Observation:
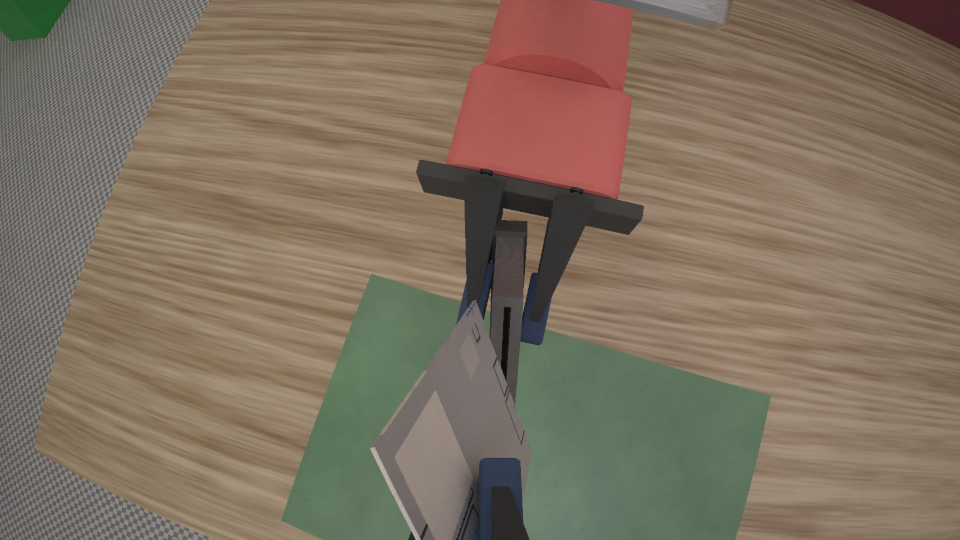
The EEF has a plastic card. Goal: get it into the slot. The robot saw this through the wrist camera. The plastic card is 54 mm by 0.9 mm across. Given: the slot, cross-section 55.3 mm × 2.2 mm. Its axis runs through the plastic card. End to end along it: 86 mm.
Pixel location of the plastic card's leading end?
(504, 379)

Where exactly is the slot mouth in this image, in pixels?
(503, 370)

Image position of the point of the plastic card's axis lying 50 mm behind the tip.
(473, 466)

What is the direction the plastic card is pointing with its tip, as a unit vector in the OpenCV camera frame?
[0.18, -0.22, 0.96]

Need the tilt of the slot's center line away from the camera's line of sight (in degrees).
45°

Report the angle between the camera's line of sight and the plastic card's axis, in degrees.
25°

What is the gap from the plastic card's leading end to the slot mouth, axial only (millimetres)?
12.6 mm

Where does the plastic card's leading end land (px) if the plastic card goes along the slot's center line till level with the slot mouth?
(505, 352)

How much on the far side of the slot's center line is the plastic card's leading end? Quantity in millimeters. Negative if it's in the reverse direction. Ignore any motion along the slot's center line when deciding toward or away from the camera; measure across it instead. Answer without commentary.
-8.6

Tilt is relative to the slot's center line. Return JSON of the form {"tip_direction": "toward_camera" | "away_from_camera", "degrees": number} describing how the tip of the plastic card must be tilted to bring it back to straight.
{"tip_direction": "toward_camera", "degrees": 21}

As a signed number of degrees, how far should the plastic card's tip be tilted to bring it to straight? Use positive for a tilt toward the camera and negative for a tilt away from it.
+21°

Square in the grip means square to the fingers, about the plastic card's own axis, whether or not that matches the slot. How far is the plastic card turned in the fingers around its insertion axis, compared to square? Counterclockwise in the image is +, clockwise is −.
21°

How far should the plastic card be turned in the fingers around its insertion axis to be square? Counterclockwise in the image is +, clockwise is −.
-21°

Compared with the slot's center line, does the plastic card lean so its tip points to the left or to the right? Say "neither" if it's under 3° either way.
right

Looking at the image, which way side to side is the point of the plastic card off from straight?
Right

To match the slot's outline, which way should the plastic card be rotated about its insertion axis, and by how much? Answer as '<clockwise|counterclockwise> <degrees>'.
clockwise 24
